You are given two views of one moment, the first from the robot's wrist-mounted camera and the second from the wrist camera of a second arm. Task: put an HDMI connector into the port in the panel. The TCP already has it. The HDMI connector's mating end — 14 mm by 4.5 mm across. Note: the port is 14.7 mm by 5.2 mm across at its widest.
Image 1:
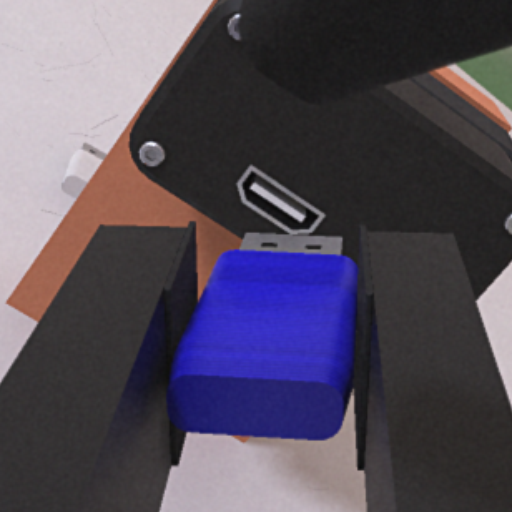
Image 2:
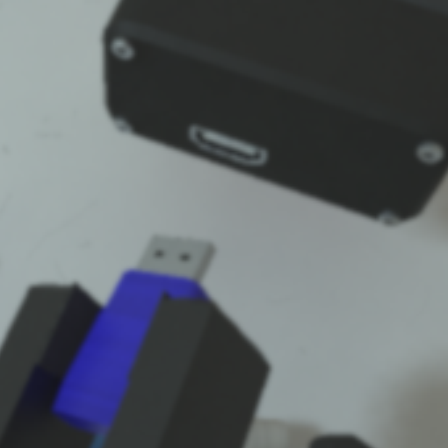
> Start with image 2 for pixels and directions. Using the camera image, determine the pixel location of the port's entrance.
[227, 147]
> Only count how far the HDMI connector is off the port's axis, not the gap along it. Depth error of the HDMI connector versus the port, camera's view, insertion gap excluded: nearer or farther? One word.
nearer
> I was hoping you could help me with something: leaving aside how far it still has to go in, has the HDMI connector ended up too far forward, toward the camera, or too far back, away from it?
forward
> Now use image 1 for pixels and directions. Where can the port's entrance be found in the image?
[277, 204]
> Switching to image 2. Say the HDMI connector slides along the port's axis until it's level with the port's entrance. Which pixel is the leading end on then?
[233, 132]
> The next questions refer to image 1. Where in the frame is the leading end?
[294, 248]
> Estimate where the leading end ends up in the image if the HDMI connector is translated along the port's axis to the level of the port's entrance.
[299, 181]
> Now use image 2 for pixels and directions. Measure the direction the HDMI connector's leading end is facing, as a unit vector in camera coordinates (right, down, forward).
[0.43, -0.81, 0.39]
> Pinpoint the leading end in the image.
[187, 244]
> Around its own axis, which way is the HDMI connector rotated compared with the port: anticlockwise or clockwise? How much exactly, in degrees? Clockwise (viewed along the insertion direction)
anticlockwise, 35°
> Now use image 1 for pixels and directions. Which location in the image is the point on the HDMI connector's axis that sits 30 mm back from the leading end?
[266, 358]
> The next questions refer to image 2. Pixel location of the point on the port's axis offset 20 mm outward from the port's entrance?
[194, 227]
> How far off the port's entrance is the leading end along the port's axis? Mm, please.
27 mm
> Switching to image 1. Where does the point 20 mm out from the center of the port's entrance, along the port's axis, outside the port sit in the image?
[270, 255]
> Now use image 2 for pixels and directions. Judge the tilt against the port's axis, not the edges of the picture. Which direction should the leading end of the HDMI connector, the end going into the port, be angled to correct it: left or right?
left
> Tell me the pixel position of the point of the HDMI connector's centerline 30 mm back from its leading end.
[116, 381]
